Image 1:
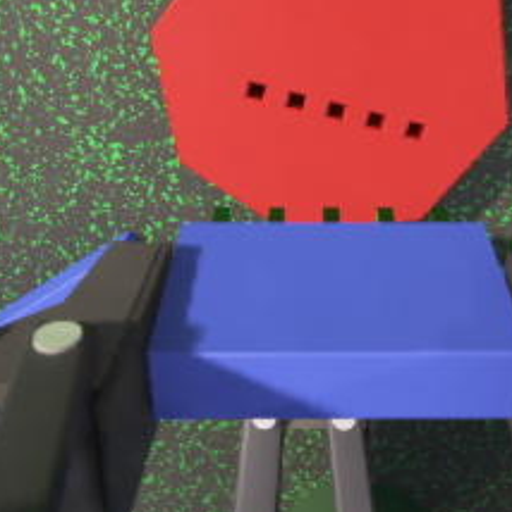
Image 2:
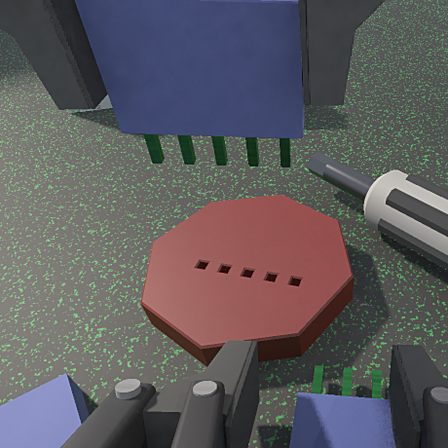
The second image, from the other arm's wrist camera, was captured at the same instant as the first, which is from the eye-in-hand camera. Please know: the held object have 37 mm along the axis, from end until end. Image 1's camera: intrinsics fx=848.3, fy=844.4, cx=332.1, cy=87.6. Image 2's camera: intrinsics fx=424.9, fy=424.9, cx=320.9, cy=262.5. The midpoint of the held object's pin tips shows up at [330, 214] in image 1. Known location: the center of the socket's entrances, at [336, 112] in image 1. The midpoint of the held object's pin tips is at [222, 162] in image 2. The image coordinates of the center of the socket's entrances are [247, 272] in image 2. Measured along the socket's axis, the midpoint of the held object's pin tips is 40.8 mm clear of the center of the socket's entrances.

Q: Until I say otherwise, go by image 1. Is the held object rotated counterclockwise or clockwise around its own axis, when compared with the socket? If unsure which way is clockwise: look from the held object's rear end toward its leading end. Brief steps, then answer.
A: Across its leading end, its midline runs from [215, 214] to [445, 214]
Matched to the socket, that would run from [217, 190] to [440, 237]
So it's rolled about 14° counterclockwise
Answer: Counterclockwise

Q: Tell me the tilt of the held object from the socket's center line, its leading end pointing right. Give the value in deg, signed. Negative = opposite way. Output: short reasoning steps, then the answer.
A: Leading end at [330, 214]
30 mm back along its center line: [337, 343]
If it were straight, that would be at [323, 340]
The difference has a component of 14.1 px right
At about 8.61 px/mm, that's 14.1 / 8.61 = 1.6 mm
Its rear end leans asin(1.6 / 30) = 3° that way, so its leading end points left
Answer: -3

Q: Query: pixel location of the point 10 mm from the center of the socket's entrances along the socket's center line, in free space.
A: [335, 132]

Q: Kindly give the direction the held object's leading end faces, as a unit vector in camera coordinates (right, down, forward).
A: [-0.03, -0.36, 0.93]

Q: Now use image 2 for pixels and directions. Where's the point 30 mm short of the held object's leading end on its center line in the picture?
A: [200, 34]

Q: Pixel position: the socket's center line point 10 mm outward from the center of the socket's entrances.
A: [242, 250]

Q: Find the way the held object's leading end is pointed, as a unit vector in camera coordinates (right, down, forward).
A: [-0.02, 0.68, 0.73]

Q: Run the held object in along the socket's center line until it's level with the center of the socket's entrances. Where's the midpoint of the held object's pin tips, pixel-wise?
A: [247, 272]

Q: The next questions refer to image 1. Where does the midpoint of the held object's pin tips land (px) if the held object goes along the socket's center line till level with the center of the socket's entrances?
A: [336, 111]
